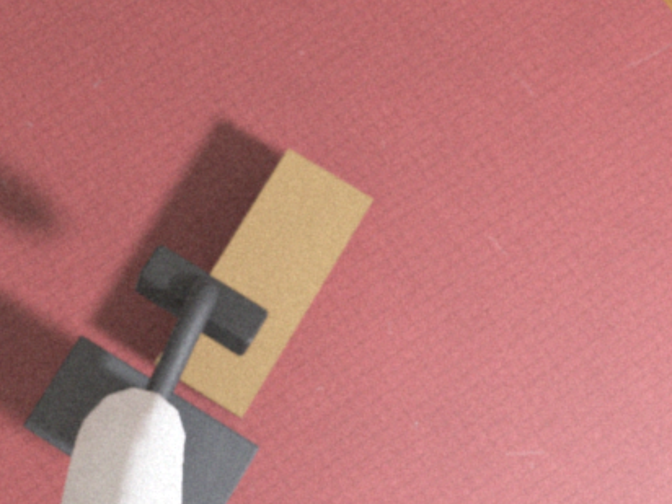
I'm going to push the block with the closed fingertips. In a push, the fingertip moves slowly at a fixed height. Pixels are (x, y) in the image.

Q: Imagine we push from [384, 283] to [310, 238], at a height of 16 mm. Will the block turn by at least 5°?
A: Yes
